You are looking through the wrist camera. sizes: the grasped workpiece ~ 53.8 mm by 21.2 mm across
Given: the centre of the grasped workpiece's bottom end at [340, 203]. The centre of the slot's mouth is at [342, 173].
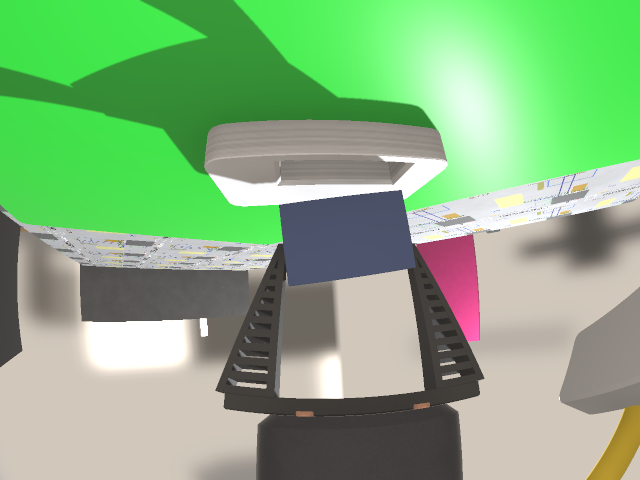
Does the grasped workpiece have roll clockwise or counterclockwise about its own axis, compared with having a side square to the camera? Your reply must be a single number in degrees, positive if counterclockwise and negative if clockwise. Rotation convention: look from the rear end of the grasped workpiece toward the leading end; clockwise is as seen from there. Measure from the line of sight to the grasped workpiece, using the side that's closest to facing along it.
-7
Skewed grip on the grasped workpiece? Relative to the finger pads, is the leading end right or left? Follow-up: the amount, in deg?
8 degrees left
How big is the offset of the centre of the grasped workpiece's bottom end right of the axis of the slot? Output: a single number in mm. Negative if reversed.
-2.4
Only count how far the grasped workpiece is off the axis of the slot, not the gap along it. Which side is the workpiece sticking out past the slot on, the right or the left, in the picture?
left
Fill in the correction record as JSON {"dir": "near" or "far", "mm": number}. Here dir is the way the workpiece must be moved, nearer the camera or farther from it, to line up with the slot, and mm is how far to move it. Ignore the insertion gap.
{"dir": "near", "mm": 7.8}
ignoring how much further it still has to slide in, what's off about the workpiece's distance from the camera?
it's too far
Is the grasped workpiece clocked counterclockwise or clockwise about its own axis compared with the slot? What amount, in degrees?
6 degrees counterclockwise
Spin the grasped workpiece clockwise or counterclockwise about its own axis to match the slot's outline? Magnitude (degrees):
6 degrees clockwise
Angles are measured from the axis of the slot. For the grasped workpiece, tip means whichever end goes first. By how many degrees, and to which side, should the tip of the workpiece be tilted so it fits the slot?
4° to the right
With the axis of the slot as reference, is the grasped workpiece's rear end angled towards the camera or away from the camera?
Away
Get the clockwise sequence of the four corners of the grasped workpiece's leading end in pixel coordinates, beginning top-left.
[278, 204], [401, 189], [389, 202], [285, 216]
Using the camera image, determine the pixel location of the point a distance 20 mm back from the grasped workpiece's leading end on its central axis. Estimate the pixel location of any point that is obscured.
[346, 245]
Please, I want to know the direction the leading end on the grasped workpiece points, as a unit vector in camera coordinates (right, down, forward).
[-0.13, -0.98, 0.14]
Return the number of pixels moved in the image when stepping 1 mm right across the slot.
2.2
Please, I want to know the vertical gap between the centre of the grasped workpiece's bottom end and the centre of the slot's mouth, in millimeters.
11.4
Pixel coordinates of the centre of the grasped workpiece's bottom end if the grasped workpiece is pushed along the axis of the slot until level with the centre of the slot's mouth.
[338, 180]
